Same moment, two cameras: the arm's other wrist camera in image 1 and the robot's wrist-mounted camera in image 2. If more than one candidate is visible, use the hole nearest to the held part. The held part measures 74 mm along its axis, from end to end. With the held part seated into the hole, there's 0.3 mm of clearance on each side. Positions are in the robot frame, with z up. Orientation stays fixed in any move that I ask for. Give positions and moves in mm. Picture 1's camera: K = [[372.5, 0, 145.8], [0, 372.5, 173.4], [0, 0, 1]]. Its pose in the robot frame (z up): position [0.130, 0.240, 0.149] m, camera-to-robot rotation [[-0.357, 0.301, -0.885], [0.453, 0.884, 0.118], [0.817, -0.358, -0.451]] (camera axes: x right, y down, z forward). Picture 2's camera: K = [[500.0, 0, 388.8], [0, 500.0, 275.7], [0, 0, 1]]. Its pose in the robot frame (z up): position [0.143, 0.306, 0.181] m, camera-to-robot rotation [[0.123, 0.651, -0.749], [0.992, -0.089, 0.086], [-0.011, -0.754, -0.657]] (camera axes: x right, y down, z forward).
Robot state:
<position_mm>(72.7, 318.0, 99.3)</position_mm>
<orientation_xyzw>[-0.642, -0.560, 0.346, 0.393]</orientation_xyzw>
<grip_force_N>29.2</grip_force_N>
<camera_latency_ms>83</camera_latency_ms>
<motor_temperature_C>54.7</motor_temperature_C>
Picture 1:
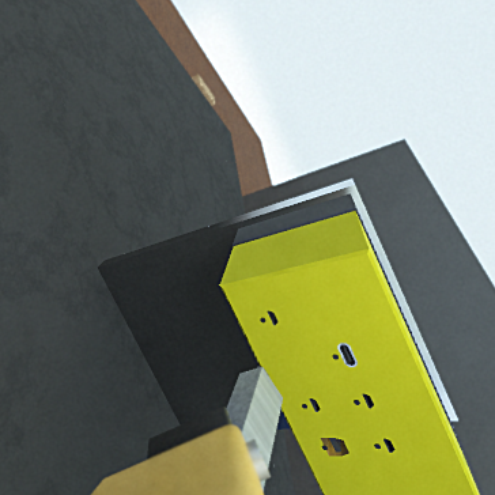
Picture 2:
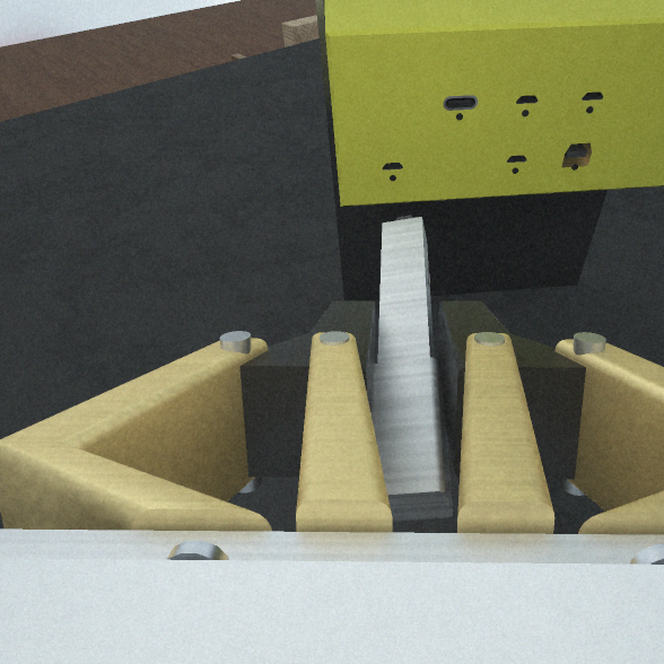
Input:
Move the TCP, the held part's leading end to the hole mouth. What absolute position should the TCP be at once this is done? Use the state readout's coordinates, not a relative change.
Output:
(46.7, 318.2, 100.4)
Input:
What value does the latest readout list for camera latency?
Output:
83 ms
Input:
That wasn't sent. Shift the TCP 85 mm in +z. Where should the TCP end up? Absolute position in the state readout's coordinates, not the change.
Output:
(72.7, 318.0, 184.3)
